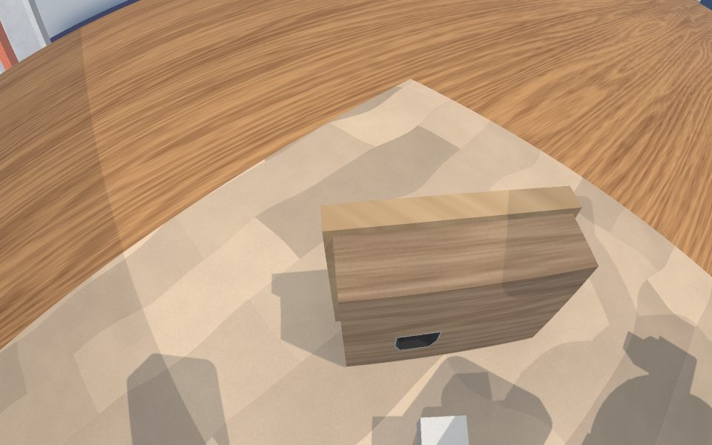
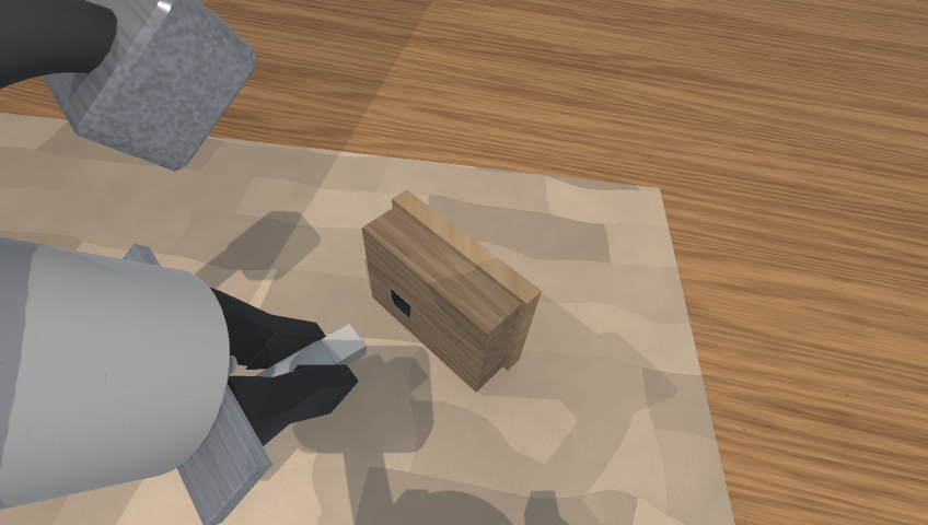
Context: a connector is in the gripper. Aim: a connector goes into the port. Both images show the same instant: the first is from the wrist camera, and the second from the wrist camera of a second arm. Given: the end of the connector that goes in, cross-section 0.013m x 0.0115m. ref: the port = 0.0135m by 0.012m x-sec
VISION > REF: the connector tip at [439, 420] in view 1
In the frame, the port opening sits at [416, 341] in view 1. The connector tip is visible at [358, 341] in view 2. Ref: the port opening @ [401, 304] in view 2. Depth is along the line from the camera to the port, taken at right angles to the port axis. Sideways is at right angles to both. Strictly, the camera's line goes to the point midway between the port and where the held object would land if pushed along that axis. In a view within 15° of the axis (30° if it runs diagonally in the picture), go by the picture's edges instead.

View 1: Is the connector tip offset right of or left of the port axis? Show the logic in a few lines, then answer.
Leading end at [439, 420], port at [416, 341]
Gap along the axis ≈ 26.0 mm
Pushed straight in, it lands at [424, 339]
Its miss has a component of 7.8 px right
Scale that way ≈ 3.19 px/mm
Offset = 7.8 / 3.19 = 2.4 mm
Answer: Right
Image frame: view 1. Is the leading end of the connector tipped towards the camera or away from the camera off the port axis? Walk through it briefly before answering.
If it were straight, the connector would be seen about 83° from end-on
It's seen about 79° from end-on
Its back end leans 83 - 79 = 4° towards the camera, so its leading end points away from the camera
Answer: Away
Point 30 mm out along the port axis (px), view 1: [433, 434]
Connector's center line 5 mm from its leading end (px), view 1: [440, 436]
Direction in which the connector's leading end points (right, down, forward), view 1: [0.01, -0.75, 0.67]
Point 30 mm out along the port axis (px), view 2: [348, 345]
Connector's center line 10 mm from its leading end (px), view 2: [338, 353]
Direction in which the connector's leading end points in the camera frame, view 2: [0.76, -0.43, 0.48]
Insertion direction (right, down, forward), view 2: [0.69, -0.54, 0.48]
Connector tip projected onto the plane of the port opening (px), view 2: [404, 305]
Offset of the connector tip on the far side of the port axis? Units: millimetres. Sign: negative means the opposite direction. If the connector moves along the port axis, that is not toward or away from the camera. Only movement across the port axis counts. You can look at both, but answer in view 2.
-2.2
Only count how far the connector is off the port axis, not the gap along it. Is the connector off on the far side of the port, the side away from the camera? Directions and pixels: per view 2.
No
